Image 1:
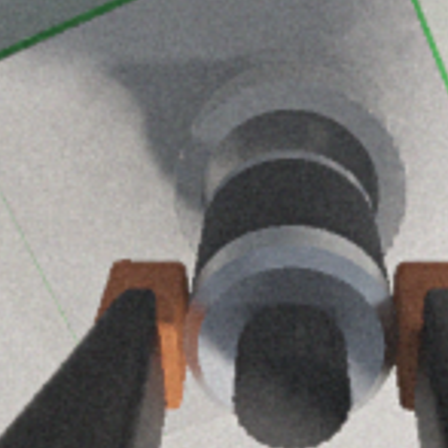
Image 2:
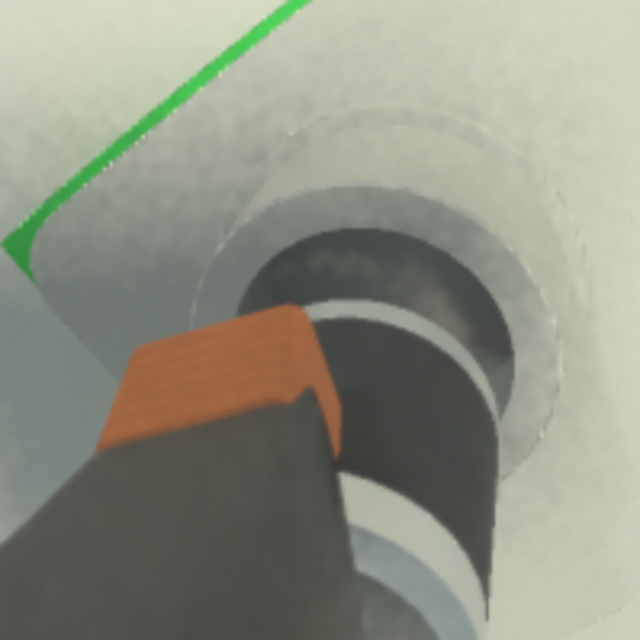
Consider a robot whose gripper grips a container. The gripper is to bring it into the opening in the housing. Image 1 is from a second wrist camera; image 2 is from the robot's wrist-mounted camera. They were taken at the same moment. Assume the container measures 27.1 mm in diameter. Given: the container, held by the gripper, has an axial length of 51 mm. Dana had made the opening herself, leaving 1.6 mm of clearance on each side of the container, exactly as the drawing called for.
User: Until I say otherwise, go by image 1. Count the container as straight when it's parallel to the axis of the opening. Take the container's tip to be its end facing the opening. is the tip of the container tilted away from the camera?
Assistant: no
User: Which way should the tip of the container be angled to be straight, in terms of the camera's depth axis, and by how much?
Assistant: Away from the camera, 3.9°
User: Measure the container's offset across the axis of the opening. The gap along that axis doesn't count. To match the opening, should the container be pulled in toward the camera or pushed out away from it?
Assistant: Pulled in
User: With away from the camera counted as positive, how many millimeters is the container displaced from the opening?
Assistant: 1 mm
